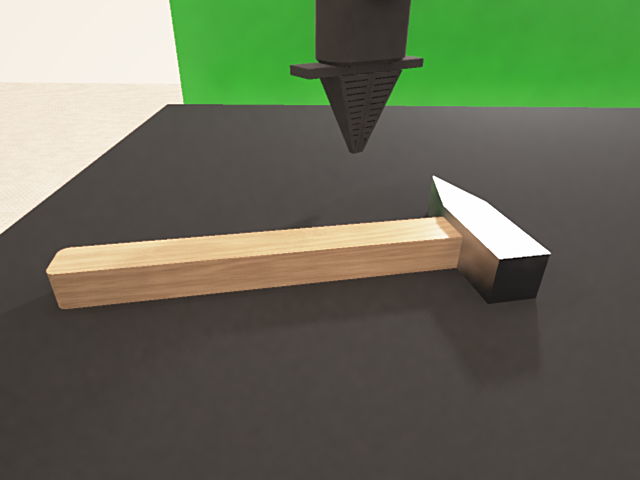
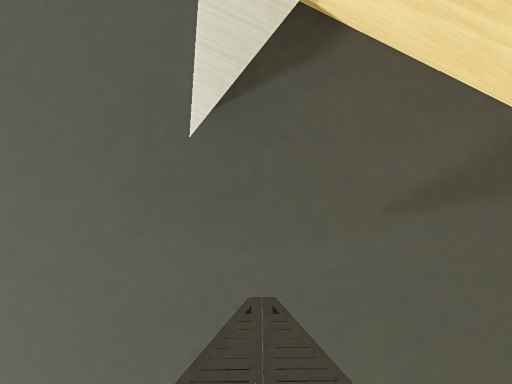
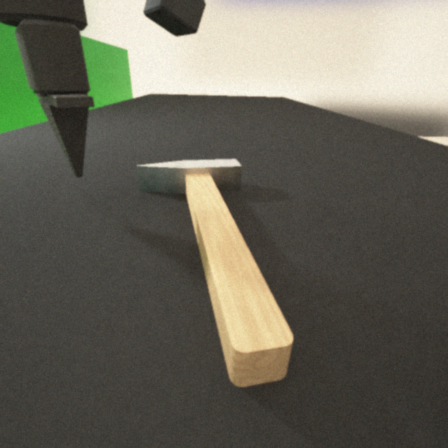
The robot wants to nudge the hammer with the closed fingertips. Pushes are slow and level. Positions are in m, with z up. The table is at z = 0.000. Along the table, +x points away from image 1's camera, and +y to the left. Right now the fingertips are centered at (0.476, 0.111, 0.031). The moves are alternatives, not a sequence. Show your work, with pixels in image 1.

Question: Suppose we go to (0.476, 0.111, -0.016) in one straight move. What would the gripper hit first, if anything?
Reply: Path of the gripper's tip: (356, 152) to (352, 211)
Height above the table: 0.031 m to -0.016 m
After 0.032 m, a finger hits the table at (355, 193).
Answer: The table

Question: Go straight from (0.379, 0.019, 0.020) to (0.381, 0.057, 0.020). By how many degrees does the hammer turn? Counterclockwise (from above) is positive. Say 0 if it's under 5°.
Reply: Center of mass: (452, 240)
Path: (538, 230) to (467, 228)
Looking along the push, its line passes 0.001 m right of the center of mass.
That leaves almost no lever to turn it.
Answer: 0

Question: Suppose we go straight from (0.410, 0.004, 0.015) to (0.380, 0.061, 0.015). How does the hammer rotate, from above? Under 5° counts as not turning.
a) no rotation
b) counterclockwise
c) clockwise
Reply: Center of mass: (452, 240)
Path: (538, 213) to (458, 236)
Looking along the push, its line passes 0.002 m left of the center of mass.
That leaves almost no lever to turn it.
Answer: a

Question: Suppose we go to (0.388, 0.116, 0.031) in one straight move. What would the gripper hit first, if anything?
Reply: Path of the gripper's tip: (356, 152) to (359, 203)
Height above the table: 0.031 m to 0.031 m
Nothing is in the way.
Answer: Nothing
